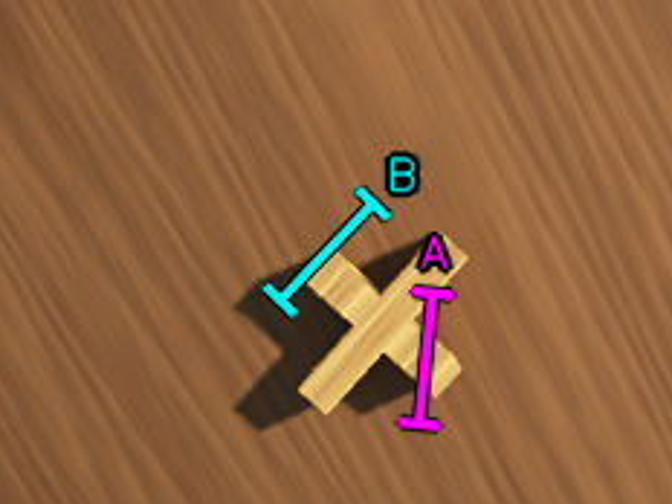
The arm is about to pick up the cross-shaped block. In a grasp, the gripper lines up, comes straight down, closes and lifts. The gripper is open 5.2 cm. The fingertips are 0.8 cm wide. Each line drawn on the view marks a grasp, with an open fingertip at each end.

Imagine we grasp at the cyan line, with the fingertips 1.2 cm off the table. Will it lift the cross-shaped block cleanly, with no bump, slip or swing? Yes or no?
Yes
